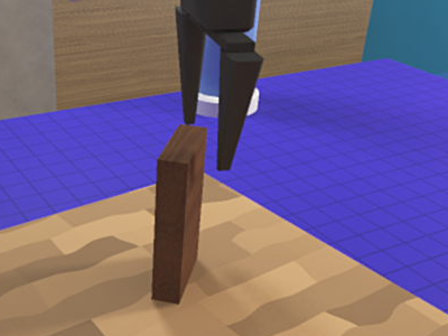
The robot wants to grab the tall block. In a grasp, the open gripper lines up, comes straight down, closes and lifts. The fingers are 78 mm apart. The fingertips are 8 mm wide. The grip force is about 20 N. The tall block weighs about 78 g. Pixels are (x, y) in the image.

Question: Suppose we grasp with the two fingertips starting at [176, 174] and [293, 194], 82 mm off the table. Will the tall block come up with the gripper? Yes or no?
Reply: No
